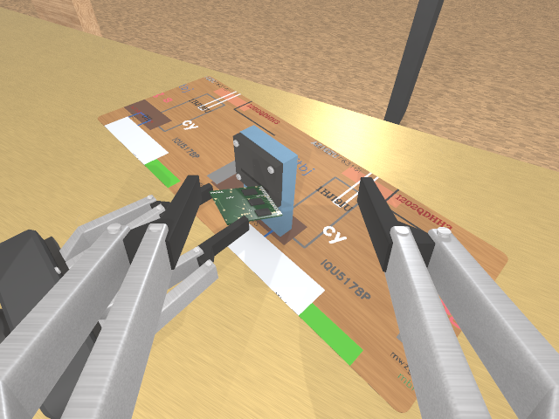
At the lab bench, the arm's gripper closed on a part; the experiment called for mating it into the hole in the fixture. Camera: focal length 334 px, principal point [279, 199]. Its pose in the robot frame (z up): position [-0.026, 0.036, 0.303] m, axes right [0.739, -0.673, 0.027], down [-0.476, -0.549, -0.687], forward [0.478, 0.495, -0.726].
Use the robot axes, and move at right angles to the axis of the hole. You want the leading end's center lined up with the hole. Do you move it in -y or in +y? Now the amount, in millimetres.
+y, 40.4 mm

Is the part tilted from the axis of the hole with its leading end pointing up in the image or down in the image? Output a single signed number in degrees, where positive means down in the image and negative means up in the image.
21

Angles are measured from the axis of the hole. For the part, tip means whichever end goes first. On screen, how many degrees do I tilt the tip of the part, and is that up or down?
21°, up

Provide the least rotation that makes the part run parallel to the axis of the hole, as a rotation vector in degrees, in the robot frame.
[0, -16, 15]

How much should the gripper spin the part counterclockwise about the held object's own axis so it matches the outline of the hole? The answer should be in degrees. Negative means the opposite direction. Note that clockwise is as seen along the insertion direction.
0

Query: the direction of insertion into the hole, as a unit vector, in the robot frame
[1.00, 0.00, 0.00]

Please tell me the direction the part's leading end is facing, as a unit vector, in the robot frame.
[0.93, -0.25, -0.27]

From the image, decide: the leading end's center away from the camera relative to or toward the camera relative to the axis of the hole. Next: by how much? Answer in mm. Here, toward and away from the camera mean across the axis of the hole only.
Unclear from this view: somewhere between 41.0 mm toward and 31.0 mm toward. I'd look again from closer, or from another side.

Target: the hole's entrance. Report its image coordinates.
[254, 180]

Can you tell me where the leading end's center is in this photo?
[271, 200]

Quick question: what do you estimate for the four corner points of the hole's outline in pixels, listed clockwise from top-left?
[241, 168], [269, 190], [269, 193], [241, 170]

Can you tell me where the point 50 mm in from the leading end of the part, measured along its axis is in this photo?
[219, 207]

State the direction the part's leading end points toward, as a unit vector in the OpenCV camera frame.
[0.85, -0.12, 0.52]

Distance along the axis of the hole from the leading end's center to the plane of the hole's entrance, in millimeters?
13.1 mm

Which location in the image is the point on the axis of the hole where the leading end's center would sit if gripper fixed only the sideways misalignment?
[244, 186]

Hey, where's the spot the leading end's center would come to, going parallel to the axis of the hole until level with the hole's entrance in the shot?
[282, 193]
